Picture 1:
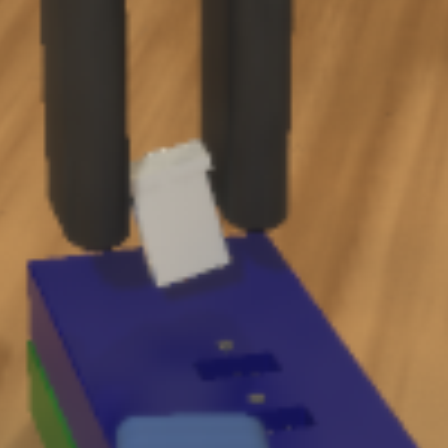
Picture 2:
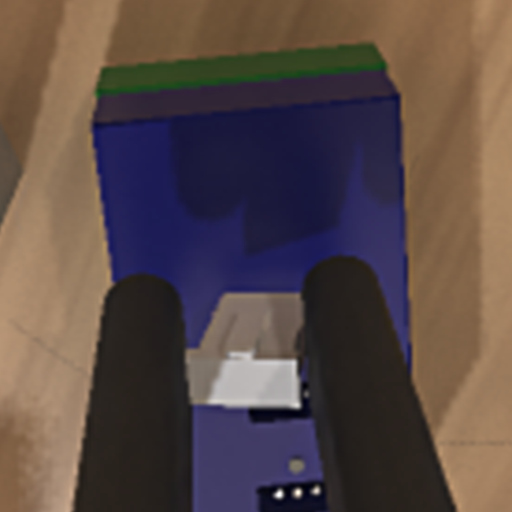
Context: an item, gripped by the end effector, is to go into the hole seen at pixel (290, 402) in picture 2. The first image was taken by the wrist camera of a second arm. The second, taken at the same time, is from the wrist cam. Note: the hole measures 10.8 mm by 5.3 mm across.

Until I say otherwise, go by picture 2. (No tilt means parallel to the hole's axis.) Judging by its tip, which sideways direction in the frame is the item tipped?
Right
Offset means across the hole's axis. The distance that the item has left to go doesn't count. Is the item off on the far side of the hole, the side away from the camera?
No
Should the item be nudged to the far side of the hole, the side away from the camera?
Yes
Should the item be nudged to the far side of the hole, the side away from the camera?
Yes
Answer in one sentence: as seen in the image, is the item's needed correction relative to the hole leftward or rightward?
Its needed correction is rightward.
